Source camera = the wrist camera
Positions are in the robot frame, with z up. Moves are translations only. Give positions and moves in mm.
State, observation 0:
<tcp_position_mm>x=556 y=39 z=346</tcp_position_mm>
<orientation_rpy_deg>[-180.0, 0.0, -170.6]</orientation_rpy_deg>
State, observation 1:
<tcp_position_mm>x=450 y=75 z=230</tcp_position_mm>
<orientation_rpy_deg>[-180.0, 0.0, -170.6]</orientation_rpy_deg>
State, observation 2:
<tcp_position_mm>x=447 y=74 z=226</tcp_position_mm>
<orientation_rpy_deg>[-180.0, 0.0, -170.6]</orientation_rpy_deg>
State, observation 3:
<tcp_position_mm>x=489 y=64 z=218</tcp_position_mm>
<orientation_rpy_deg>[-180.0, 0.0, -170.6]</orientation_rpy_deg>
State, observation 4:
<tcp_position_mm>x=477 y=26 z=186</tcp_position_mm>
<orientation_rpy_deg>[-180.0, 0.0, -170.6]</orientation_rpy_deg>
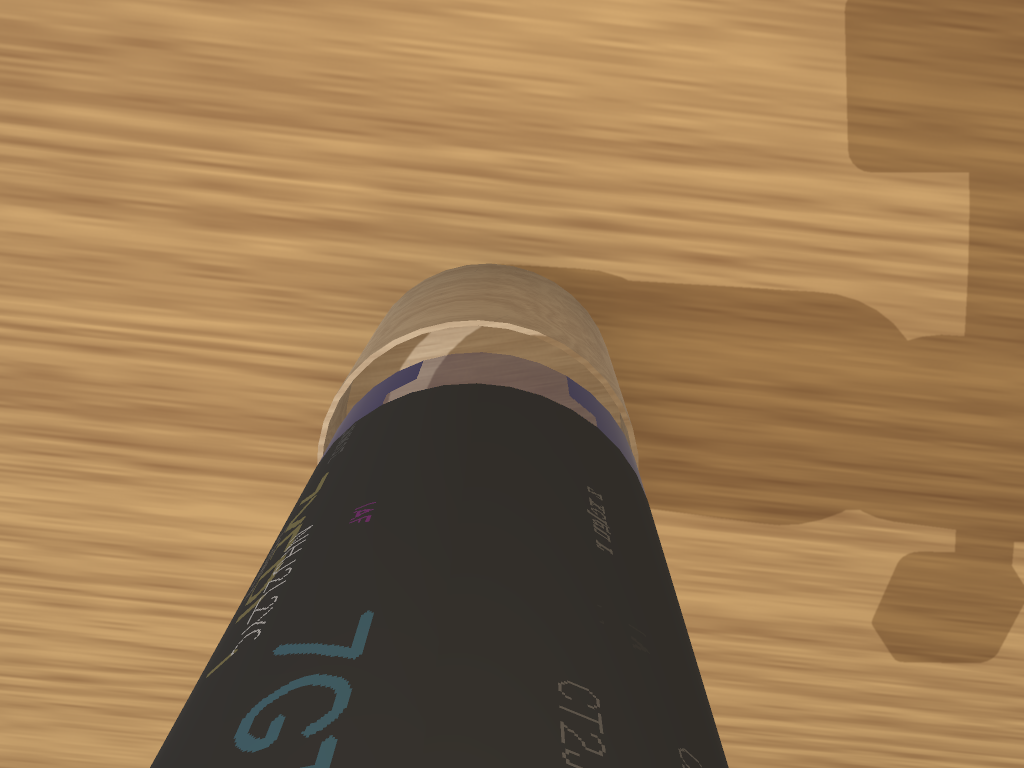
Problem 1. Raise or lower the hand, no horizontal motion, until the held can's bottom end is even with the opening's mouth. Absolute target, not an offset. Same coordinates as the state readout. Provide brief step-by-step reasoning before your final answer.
Now at x=477 y=26 z=186
Move by x=0 y=0 z=-12
x: 477 + 0 = 477
y: 26 + 0 = 26
z: 186 - 12 = 174
Answer: x=477 y=26 z=174
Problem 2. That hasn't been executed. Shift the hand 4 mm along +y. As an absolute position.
x=477 y=30 z=186
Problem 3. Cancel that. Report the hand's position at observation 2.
x=447 y=74 z=226
